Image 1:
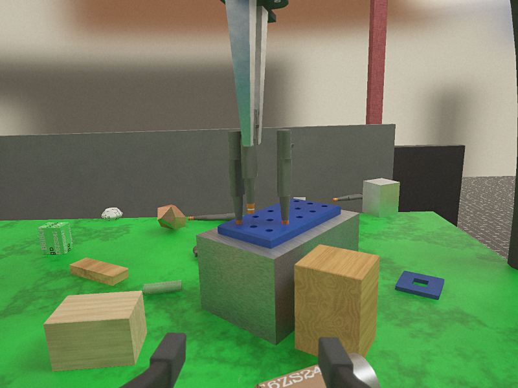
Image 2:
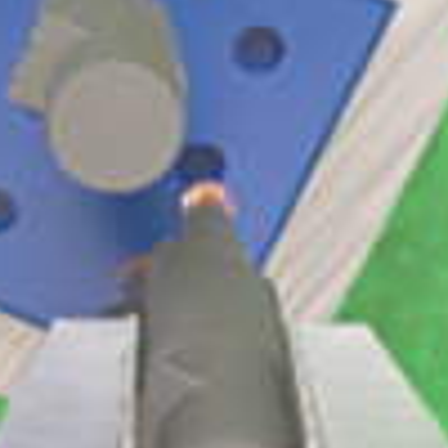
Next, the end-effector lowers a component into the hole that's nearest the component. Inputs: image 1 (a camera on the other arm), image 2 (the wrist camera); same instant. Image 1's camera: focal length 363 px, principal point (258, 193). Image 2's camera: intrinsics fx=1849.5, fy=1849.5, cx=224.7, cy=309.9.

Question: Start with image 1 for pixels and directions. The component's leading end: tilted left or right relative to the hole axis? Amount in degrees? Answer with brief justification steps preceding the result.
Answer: Leading end at (250, 213)
50 mm back along its center line: (248, 150)
If it were straight, that would be at (248, 150)
The difference has a component of 0.4 px right
At about 1.3 px/mm, that's 0.4 / 1.3 = 0.3 mm
Its tail end leans asin(0.3 / 50) = 0° that way
=> 0 degrees
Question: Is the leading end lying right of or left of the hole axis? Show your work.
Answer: Leading end at (250, 213), hole at (253, 226)
Gap along the axis ≈ 11.2 mm
Pushed straight in, it lands at (251, 226)
Its miss has a component of 2.1 px left
Scale that way ≈ 1.24 px/mm
Offset = 2.1 / 1.24 = 1.7 mm
=> left
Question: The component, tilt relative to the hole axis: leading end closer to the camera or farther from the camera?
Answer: closer
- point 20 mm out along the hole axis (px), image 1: (252, 202)
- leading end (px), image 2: (207, 205)
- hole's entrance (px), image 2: (201, 166)
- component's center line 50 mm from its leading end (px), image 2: (218, 358)
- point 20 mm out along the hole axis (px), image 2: (212, 211)
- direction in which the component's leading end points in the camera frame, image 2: [-0.03, -0.34, 0.94]
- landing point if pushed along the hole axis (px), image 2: (201, 180)
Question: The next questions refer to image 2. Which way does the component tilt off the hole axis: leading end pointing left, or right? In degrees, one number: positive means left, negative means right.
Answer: -3
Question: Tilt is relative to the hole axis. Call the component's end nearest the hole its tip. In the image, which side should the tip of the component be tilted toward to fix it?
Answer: Left
